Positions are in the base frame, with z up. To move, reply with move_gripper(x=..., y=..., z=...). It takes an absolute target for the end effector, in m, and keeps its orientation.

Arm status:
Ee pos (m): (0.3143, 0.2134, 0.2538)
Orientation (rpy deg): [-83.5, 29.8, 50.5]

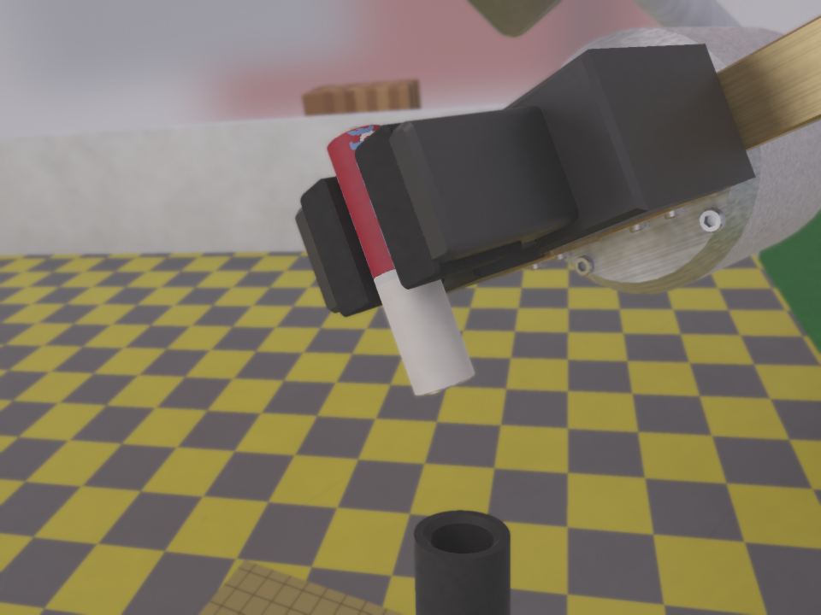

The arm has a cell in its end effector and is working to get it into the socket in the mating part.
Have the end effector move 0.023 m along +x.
move_gripper(x=0.3373, y=0.2134, z=0.2538)
